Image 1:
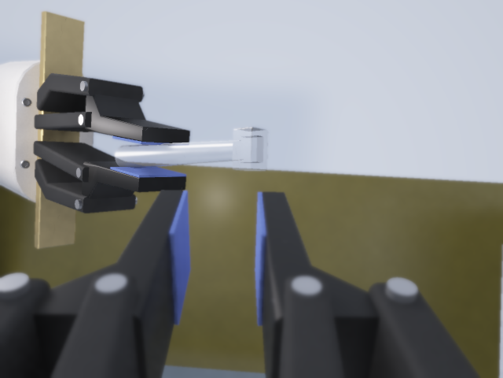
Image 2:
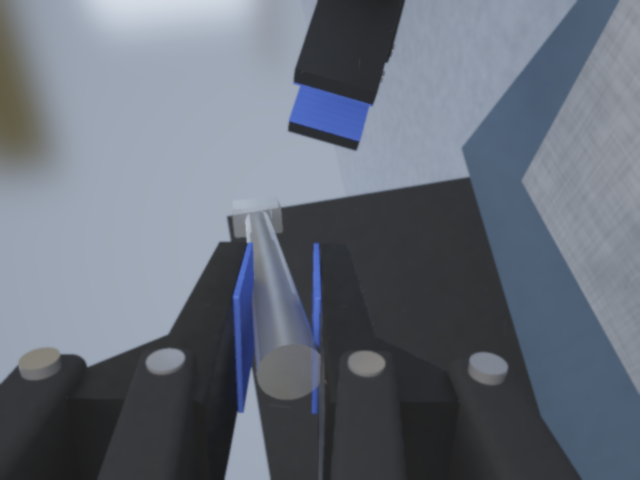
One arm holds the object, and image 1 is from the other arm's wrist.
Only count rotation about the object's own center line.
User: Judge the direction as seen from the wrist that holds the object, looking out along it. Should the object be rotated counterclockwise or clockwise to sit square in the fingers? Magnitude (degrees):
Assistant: 4 degrees clockwise
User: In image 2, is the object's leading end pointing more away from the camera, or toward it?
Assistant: away
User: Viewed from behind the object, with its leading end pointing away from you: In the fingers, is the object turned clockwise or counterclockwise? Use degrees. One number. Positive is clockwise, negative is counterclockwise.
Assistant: -4
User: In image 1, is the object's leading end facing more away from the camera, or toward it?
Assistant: toward
